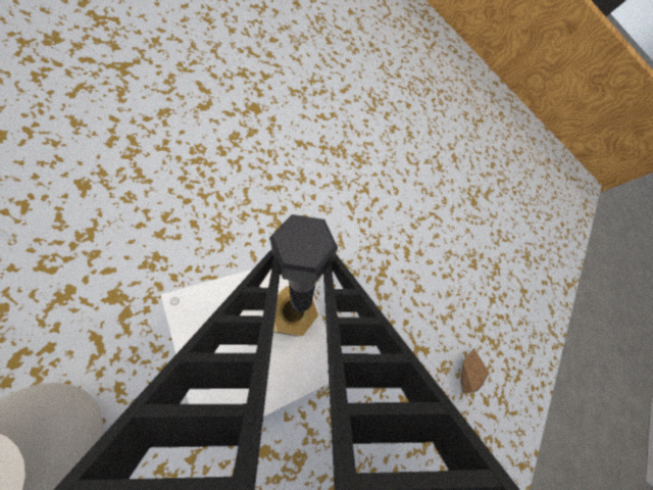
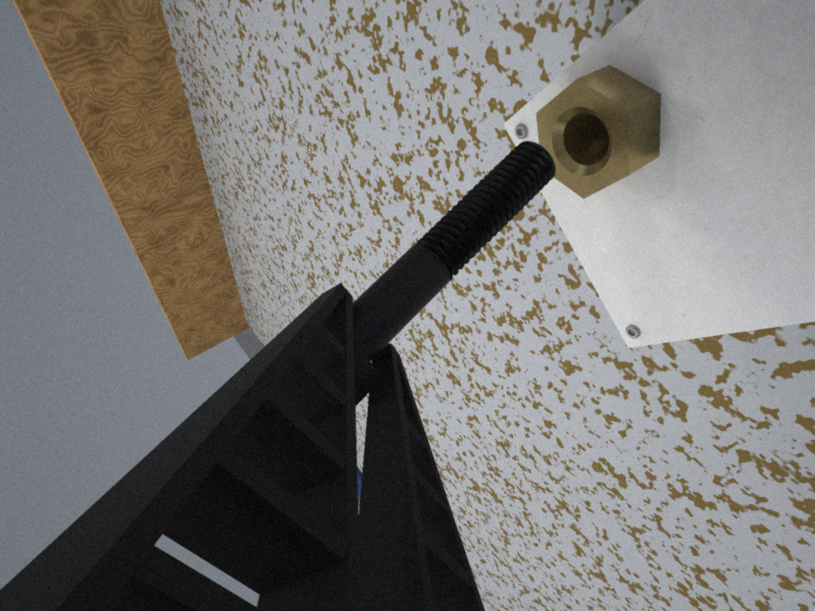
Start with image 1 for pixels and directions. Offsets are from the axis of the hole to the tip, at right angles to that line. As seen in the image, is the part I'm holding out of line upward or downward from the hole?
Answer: upward
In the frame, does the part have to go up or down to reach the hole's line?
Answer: It has to go down in the frame.
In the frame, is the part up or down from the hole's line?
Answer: It's up from the line in the frame.
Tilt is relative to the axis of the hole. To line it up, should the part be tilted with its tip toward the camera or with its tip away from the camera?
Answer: Tilt it 13° with its tip toward the camera.
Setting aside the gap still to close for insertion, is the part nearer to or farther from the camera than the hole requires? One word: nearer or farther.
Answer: farther
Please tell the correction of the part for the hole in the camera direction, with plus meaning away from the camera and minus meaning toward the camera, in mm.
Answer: -1.6 mm
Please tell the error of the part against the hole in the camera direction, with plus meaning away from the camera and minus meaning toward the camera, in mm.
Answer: +1.6 mm
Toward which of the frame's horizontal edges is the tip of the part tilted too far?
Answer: Toward the bottom edge
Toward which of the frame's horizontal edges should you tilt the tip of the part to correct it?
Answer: Toward the top edge
